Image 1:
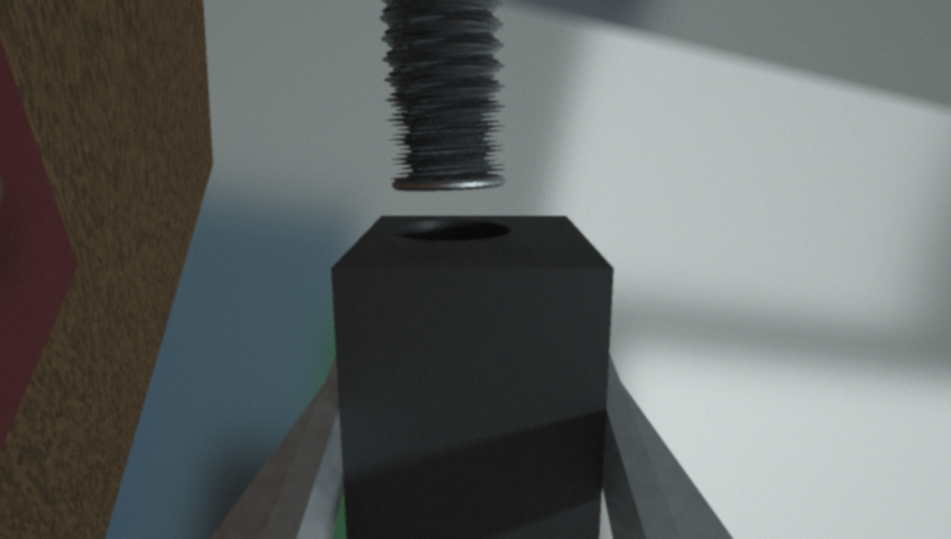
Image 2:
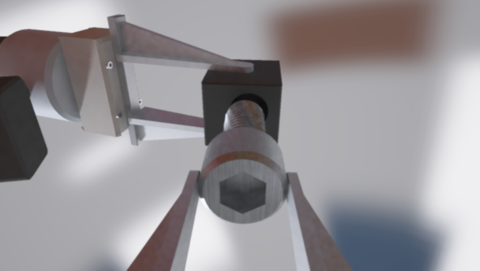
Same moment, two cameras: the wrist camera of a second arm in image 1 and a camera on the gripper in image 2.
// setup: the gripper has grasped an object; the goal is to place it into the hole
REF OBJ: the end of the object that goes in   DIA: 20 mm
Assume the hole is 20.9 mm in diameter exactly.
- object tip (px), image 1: [449, 187]
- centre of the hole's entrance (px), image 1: [451, 229]
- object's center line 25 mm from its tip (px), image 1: [442, 31]
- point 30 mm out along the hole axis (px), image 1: [449, 47]
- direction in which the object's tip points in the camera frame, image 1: [0.04, 0.98, 0.19]
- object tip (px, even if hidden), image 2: [244, 117]
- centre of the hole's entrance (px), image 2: [248, 111]
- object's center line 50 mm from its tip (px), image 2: [243, 171]
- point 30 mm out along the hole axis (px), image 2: [245, 139]
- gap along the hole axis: 7.5 mm
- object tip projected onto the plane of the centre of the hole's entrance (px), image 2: [245, 111]
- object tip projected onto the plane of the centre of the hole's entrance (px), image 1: [449, 231]
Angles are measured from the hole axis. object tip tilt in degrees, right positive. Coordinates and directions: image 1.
2
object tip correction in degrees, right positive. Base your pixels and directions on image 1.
-2
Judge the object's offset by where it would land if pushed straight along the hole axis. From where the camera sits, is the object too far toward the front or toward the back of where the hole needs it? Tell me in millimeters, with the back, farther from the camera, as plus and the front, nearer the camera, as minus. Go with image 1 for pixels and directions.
-1.8 mm
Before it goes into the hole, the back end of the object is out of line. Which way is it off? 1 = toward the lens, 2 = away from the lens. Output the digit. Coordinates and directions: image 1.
2
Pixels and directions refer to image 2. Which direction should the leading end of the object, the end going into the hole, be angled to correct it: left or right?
right
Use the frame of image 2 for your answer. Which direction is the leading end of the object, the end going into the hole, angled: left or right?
left
